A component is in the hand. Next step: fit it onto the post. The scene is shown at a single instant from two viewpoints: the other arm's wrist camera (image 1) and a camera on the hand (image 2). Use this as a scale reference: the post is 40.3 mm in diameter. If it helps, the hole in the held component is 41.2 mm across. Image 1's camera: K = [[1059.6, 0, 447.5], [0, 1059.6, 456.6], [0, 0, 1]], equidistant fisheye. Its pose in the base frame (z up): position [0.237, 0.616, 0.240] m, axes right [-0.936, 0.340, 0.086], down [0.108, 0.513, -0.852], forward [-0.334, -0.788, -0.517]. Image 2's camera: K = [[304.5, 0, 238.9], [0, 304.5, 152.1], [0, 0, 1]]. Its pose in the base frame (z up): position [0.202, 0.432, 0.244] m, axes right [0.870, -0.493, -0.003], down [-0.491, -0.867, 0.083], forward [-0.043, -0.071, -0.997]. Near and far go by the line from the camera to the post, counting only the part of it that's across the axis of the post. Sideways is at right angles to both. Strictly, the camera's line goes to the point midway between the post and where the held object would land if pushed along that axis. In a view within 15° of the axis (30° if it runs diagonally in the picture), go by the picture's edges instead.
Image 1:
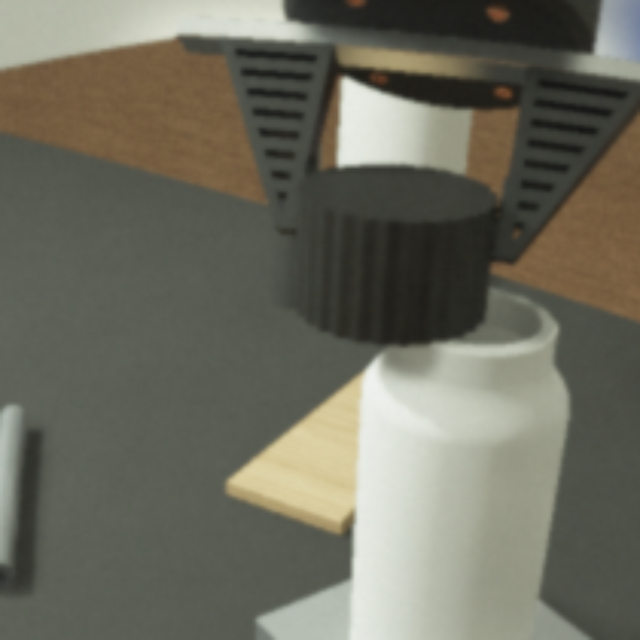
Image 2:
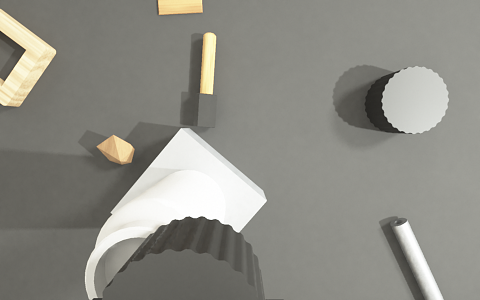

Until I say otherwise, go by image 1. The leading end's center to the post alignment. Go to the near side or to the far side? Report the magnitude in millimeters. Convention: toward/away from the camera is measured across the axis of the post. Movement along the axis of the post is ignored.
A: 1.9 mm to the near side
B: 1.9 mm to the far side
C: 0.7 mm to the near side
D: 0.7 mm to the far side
A
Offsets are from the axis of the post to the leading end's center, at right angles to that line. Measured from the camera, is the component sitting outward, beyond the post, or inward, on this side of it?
Outward
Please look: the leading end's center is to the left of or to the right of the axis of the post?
Left
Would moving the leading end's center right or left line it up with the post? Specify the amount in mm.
Right, 20.5 mm
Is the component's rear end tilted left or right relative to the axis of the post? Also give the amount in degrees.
0.0 deg
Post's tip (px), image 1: (474, 316)
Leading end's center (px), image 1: (390, 305)
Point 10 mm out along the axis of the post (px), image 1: (478, 277)
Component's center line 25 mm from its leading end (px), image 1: (397, 207)
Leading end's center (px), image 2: (196, 279)
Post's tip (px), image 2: (139, 281)
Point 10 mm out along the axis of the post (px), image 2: (129, 297)
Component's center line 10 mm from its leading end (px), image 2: (192, 294)
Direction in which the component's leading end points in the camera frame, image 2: [0.00, -0.08, 1.00]
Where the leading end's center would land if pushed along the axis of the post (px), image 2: (196, 279)
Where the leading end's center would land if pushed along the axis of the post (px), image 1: (390, 305)
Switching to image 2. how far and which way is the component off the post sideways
18.2 mm right
